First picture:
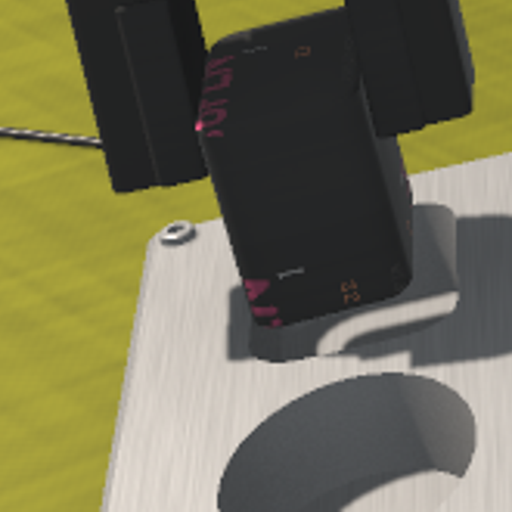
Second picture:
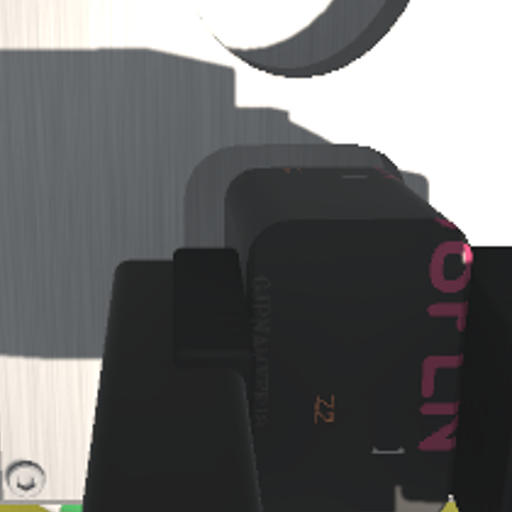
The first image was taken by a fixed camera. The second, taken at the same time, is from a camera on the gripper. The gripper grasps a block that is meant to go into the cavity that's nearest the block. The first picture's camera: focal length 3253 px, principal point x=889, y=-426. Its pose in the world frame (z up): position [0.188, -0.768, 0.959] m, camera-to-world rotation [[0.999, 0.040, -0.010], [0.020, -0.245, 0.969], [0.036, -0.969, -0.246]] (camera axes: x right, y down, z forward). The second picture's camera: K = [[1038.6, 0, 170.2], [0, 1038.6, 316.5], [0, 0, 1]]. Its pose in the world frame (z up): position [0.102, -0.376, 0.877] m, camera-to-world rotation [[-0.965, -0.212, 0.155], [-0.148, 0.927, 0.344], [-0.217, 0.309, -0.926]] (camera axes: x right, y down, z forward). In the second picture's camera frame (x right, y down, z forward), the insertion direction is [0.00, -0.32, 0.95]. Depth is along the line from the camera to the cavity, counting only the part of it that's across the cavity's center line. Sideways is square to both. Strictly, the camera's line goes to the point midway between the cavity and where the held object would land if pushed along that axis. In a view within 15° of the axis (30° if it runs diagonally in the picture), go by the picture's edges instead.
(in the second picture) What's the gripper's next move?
It's lined up and straight, so push it straight in.
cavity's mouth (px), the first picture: x=355, y=279
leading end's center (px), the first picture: x=336, y=259
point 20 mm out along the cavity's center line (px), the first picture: x=324, y=157
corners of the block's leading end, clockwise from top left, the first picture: x=268, y=227, x=409, y=191, x=408, y=294, x=258, y=333
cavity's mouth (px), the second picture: x=292, y=295
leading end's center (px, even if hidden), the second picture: x=308, y=295
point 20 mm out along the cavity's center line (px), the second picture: x=310, y=344
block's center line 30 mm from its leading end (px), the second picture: x=351, y=377
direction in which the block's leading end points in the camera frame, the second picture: [-0.03, -0.31, 0.95]
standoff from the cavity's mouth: 4 mm
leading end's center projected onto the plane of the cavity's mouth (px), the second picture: x=304, y=286
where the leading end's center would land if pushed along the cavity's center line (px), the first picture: x=343, y=286
